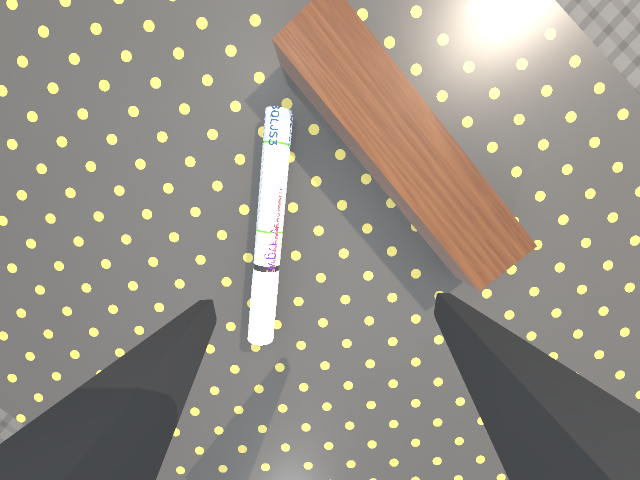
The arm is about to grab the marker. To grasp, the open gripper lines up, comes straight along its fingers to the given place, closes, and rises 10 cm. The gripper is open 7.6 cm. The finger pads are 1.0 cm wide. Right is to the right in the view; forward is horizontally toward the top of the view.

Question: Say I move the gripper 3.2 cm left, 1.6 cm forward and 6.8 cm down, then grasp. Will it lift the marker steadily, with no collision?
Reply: No

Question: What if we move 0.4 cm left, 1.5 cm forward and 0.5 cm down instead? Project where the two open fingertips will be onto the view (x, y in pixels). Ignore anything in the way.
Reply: (205, 264) and (421, 257)

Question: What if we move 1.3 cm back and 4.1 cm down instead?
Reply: (246, 303) and (401, 298)
